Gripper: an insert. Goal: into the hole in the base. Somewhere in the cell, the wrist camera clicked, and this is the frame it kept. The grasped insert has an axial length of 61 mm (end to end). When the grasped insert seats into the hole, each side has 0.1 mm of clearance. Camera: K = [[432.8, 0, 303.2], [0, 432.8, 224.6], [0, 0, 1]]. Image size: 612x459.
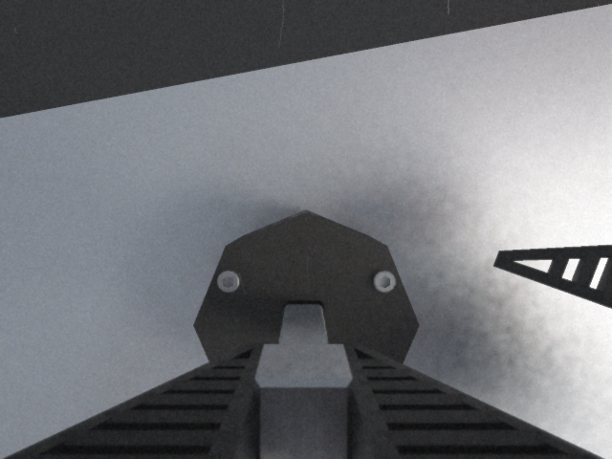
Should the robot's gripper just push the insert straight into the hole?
Yes. It's lined up and straight, so slide it straight in.

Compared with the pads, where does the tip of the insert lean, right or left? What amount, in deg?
0°

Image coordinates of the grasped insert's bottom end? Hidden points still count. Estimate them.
(303, 323)

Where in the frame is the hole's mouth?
(303, 319)

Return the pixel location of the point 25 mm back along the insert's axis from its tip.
(303, 352)

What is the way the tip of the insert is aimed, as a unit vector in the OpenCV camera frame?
[0.00, -0.06, 1.00]

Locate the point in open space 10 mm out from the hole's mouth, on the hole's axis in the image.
(303, 329)

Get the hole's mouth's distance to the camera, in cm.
13.8 cm

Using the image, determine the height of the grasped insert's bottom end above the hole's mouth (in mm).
4.0

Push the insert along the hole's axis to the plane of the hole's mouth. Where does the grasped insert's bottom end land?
(303, 319)

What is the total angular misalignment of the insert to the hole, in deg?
0
